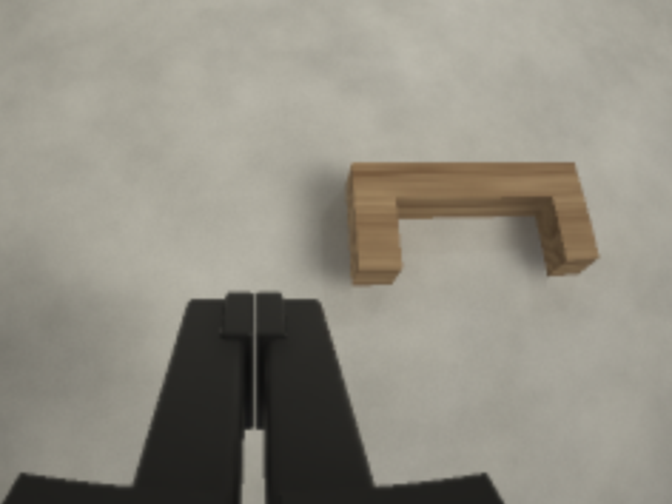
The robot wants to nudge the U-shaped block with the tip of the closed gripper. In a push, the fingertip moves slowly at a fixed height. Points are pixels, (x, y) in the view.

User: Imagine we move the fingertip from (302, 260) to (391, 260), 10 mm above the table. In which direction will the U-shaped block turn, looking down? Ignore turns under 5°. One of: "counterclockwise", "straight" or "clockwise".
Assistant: counterclockwise
